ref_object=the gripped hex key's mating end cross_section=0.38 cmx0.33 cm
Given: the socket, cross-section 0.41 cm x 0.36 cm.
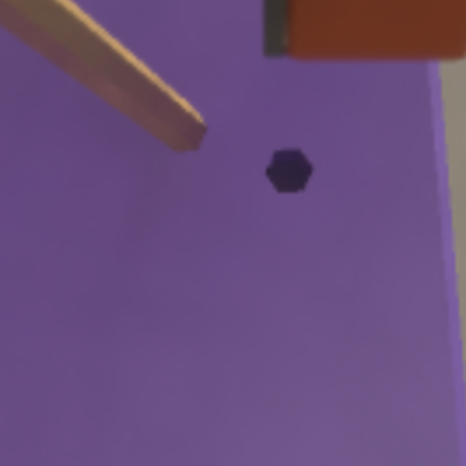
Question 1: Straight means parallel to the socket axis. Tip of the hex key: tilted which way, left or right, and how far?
15° to the right
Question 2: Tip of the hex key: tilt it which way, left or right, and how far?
15° to the left
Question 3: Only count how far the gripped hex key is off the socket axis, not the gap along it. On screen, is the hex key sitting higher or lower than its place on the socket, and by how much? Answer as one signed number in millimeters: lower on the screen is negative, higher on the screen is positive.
+3.1 mm
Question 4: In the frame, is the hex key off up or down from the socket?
up
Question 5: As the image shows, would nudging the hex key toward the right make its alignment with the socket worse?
No
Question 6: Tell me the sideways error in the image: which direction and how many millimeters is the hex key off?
Left, 8.5 mm
